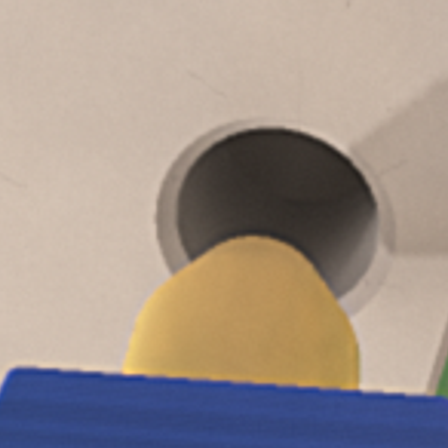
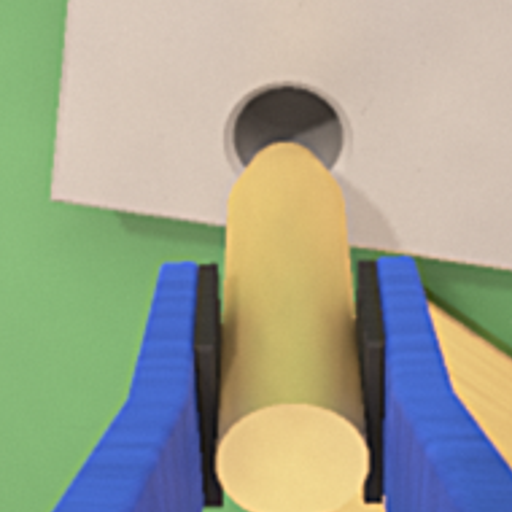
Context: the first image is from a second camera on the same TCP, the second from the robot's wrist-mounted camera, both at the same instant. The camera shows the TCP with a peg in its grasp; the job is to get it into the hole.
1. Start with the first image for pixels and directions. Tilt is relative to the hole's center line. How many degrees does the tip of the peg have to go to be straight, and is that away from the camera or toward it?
3°, toward the camera
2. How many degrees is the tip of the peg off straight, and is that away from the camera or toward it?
3°, away from the camera
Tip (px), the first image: (256, 299)
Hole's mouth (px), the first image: (275, 231)
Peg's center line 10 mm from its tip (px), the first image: (245, 363)
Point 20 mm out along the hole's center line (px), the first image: (241, 356)
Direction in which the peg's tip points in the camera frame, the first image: [-0.01, -0.54, 0.84]
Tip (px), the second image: (285, 174)
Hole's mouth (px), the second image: (288, 141)
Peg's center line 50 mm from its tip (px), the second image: (290, 387)
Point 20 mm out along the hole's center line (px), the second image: (284, 202)
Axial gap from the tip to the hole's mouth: 11.4 mm
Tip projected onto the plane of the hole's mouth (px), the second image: (287, 141)
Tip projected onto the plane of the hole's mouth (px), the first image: (274, 232)
